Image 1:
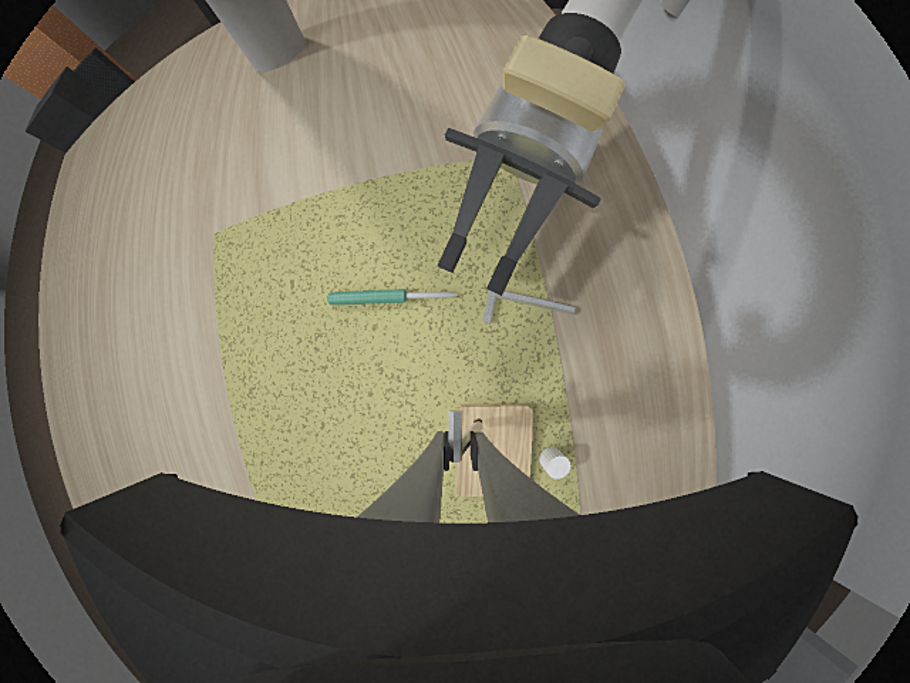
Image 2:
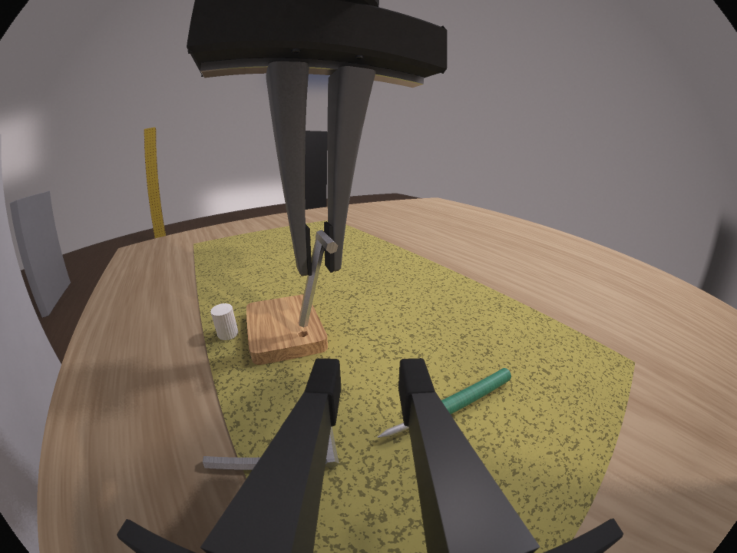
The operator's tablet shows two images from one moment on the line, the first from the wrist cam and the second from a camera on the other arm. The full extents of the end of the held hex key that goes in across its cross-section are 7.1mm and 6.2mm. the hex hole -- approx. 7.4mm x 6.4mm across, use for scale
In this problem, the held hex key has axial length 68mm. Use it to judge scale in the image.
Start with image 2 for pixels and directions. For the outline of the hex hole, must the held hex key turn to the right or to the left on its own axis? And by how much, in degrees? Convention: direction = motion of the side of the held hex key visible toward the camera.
Unclear from this view: somewhere between 26° left and 8° right. I'd look again from closer, or from another side.
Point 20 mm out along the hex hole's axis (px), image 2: [299, 310]
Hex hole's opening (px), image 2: [302, 333]

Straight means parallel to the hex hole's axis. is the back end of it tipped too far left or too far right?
right

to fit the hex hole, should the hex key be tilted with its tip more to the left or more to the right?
right
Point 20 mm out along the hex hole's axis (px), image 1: [481, 430]
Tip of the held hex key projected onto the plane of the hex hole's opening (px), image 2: [303, 333]
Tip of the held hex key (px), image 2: [302, 325]
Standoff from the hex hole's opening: 7.4 mm
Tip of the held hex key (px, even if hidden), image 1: [478, 425]
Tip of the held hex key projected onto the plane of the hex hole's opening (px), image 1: [477, 423]

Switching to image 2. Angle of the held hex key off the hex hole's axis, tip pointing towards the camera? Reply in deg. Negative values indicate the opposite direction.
+2
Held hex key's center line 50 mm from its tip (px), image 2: [316, 258]
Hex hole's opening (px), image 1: [478, 423]
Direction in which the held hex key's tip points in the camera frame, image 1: [0.25, 0.02, 0.97]
